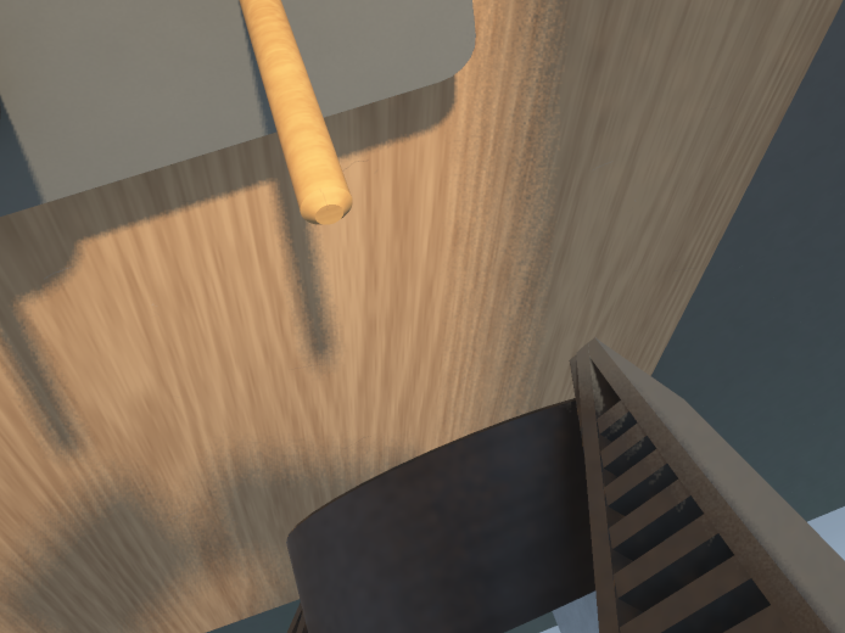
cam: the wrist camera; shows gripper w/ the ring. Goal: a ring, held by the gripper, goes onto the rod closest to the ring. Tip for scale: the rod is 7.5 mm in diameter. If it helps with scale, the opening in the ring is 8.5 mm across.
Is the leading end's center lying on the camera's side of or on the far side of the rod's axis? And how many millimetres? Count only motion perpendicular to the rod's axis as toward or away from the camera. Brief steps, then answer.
Leading end at (472, 469), rod at (329, 214)
Gap along the axis ≈ 38.7 mm
Pushed straight on, it lands at (381, 230)
Its miss has a component of 32.1 px away from the camera
Scale that way ≈ 4.59 px/mm
Offset = 32.1 / 4.59 = 7.0 mm
Answer: far side, 7.0 mm

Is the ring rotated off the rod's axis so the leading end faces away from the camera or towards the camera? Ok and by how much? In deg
towards, 13°

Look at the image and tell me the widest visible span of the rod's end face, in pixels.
29 px

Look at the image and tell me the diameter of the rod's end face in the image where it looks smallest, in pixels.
19 px

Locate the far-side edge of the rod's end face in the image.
(333, 223)

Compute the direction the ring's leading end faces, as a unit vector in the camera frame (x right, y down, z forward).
[-0.36, -0.83, 0.43]
